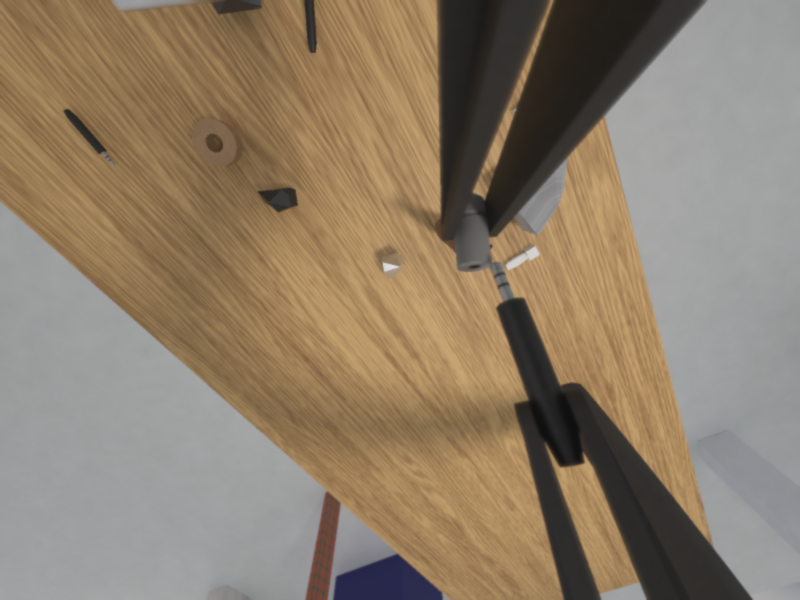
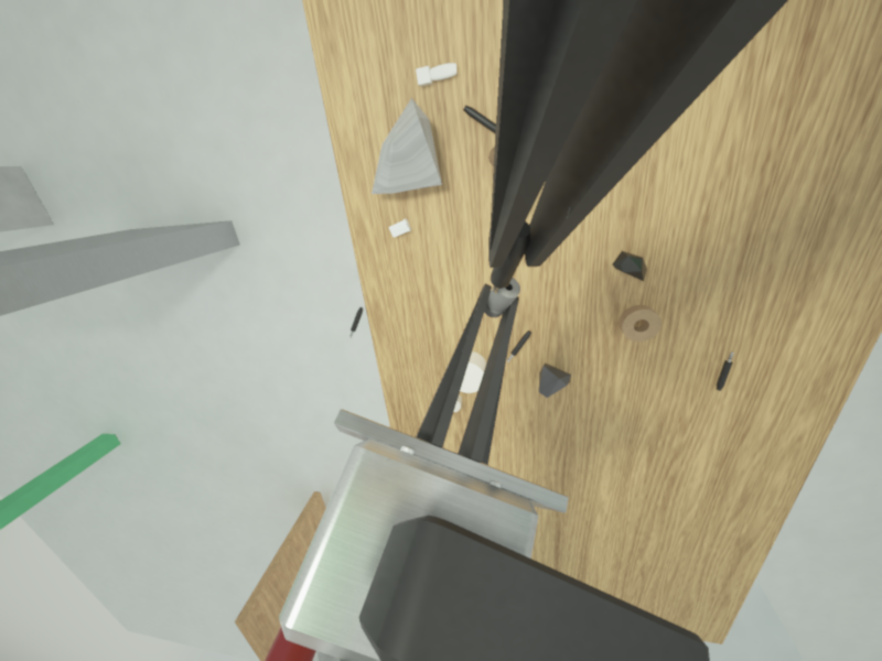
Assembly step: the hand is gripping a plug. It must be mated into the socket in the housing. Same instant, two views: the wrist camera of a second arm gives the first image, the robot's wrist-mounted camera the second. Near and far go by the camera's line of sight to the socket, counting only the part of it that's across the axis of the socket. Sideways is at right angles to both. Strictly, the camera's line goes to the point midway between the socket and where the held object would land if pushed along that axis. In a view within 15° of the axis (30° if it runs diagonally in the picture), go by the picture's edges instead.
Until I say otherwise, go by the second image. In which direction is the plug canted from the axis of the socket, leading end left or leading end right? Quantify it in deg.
Right, 4°
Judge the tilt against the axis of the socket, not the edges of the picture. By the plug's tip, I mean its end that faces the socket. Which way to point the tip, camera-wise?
Toward the camera.
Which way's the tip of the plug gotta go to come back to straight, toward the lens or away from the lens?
Toward
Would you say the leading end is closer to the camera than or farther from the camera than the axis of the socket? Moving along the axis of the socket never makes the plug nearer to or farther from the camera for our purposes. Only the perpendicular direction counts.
Closer
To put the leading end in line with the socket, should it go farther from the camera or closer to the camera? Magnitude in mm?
Farther, 6 mm
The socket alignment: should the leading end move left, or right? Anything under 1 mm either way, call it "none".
Right
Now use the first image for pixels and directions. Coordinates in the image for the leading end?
(495, 263)
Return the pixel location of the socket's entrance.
(474, 266)
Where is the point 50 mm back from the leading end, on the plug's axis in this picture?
(563, 442)
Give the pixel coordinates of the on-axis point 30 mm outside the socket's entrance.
(485, 362)
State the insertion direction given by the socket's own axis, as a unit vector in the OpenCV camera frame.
[-0.05, -0.97, 0.22]
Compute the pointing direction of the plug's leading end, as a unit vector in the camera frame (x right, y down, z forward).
[-0.17, -0.88, 0.45]
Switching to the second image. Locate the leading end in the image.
(495, 289)
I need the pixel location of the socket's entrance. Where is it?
(508, 287)
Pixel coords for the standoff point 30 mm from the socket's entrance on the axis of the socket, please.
(538, 247)
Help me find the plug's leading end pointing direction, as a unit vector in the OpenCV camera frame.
[0.03, 0.19, 0.98]
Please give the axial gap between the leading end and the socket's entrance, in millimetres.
1 mm
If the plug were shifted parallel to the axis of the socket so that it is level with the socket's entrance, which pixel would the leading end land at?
(495, 290)
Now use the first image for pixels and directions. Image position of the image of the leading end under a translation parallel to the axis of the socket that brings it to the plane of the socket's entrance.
(494, 260)
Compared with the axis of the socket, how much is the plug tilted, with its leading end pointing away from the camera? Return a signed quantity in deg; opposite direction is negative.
12
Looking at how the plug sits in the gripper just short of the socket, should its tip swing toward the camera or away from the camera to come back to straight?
Its tip should swing 12° toward the camera.
